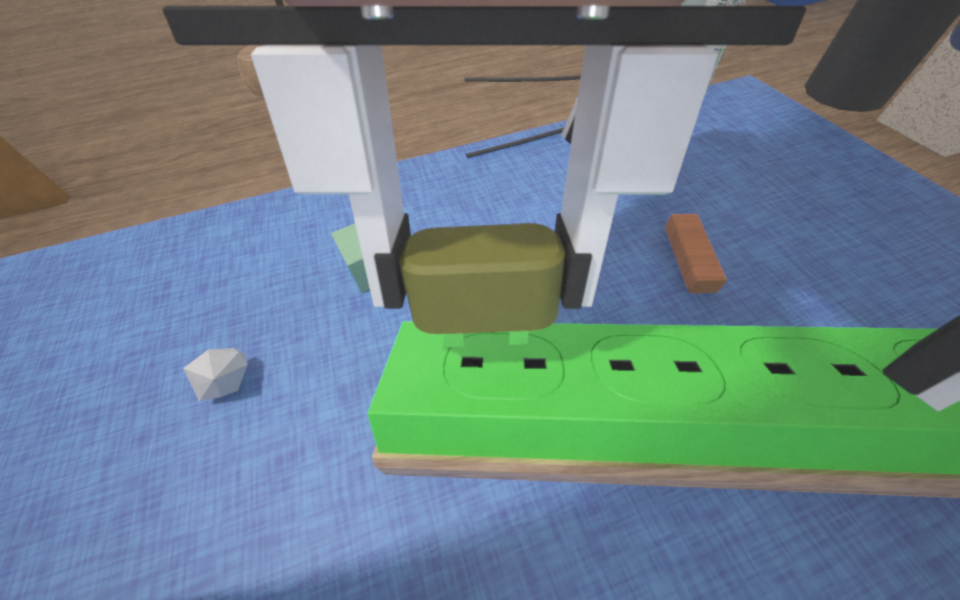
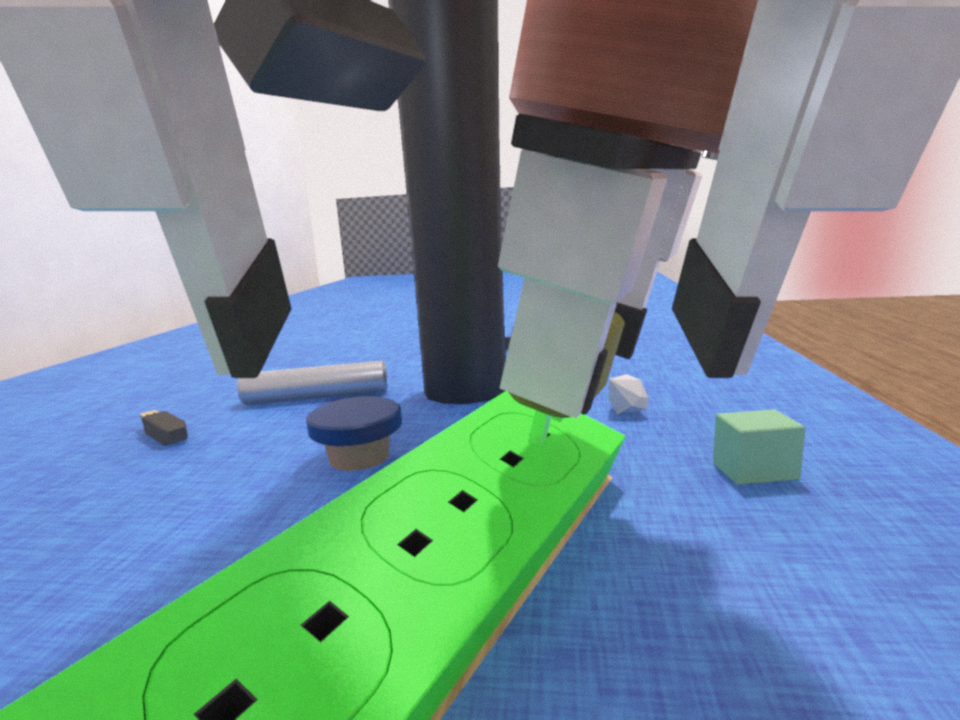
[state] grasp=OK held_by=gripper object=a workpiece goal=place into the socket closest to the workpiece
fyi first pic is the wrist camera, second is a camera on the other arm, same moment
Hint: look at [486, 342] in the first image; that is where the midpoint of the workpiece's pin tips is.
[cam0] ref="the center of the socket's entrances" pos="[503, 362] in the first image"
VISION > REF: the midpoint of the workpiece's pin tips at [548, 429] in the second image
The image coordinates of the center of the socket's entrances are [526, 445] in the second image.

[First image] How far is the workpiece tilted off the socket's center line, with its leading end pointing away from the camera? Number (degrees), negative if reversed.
6
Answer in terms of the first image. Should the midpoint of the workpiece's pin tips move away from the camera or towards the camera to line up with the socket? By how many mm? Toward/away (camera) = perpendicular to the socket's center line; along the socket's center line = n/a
3.6 mm towards
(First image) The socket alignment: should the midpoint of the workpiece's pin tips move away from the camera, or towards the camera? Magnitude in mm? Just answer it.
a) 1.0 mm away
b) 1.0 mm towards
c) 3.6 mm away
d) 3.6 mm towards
d
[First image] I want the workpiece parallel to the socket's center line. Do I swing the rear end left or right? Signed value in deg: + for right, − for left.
1
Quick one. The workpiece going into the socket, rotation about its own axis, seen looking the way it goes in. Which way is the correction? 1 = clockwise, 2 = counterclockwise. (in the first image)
1
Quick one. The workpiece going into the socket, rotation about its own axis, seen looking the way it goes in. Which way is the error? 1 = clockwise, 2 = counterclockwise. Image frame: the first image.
2
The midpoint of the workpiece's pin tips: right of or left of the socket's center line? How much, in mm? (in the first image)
5.8 mm left
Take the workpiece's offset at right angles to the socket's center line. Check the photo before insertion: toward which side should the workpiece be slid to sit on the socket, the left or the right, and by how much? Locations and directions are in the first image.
The right, 5.8 mm
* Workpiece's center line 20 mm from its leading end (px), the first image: [484, 298]
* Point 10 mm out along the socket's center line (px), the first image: [503, 340]
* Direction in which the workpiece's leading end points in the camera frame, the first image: [0.05, 0.77, 0.63]
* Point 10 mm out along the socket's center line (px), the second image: [535, 421]
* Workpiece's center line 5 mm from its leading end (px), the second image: [551, 416]
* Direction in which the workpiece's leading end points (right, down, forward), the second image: [-0.18, 0.91, 0.36]
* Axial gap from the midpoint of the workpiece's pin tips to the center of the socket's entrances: 6.2 mm
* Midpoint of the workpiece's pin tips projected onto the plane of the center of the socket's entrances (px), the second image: [542, 444]
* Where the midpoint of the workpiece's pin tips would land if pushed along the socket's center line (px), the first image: [486, 355]
